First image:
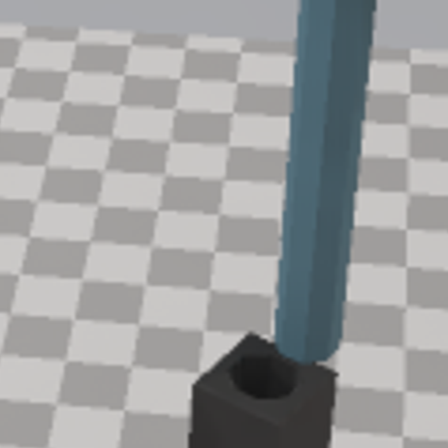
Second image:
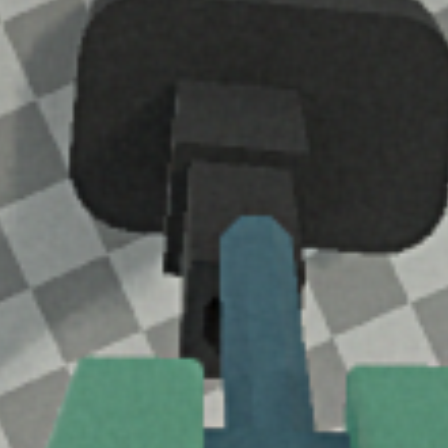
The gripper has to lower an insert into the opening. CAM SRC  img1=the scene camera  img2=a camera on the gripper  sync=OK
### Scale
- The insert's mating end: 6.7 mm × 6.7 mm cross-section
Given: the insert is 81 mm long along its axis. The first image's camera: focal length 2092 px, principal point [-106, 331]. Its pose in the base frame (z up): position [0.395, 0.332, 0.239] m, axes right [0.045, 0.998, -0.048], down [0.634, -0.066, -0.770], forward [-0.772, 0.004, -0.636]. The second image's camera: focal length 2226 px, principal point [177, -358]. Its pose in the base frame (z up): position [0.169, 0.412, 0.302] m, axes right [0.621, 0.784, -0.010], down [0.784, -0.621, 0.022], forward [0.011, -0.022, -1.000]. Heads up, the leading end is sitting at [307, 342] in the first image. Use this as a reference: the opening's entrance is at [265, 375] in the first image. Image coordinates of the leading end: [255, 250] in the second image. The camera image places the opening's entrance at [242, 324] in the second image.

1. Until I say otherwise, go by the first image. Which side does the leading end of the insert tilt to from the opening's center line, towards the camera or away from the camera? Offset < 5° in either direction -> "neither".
neither
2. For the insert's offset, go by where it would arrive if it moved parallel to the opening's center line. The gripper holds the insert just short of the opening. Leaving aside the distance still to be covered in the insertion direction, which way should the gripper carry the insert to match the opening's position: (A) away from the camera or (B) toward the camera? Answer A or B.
B
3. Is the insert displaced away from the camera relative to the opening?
Yes
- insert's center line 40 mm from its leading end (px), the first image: [335, 29]
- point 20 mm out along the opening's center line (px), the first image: [278, 226]
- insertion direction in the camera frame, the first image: [0.05, 0.77, 0.64]
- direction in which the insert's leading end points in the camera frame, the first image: [0.06, 0.76, 0.64]
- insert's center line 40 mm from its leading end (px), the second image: [267, 410]
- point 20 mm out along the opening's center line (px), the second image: [246, 400]
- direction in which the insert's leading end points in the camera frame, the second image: [0.01, -0.04, 1.00]
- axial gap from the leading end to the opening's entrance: 0.2 mm
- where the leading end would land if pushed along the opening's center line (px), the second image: [255, 250]
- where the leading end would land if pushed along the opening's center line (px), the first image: [306, 343]
